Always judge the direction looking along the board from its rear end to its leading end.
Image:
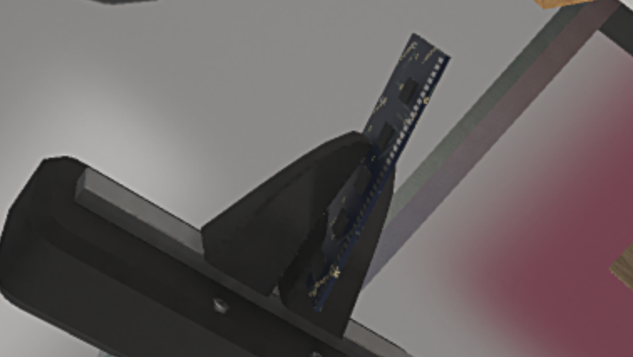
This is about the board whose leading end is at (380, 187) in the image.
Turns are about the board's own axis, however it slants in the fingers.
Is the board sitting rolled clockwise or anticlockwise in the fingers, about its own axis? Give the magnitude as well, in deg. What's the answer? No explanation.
9° clockwise
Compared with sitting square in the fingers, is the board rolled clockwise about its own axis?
yes
